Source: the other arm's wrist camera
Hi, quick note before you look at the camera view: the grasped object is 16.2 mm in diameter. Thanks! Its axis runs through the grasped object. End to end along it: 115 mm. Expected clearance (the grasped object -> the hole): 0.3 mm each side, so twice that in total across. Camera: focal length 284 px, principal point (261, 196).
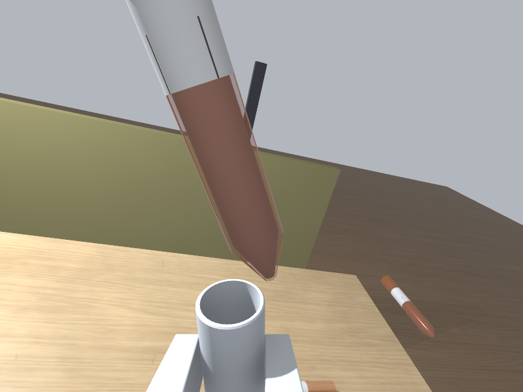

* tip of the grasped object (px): (270, 276)
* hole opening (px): (230, 300)
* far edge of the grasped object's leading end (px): (269, 272)
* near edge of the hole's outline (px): (228, 324)
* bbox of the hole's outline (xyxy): [199, 280, 260, 324]
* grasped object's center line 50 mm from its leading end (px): (212, 116)
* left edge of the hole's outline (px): (200, 301)
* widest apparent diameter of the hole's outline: 61 px
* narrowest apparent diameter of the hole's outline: 43 px
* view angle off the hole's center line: 48°
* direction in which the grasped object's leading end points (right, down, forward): [0.29, 0.87, 0.40]
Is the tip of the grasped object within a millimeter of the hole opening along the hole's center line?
yes
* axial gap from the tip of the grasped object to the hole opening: 1 mm
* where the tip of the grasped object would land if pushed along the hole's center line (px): (270, 278)
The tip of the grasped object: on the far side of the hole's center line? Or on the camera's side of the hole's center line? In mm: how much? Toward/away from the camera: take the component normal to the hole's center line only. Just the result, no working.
far side, 9 mm
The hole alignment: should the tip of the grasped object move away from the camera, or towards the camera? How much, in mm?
towards, 9 mm
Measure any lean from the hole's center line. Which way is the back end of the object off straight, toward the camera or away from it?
Toward the camera, by 2°.
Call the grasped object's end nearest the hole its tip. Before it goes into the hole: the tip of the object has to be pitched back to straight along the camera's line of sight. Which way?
Toward the lens
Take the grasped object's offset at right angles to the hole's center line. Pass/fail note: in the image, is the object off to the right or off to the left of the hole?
Off to the right
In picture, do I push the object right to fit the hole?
No
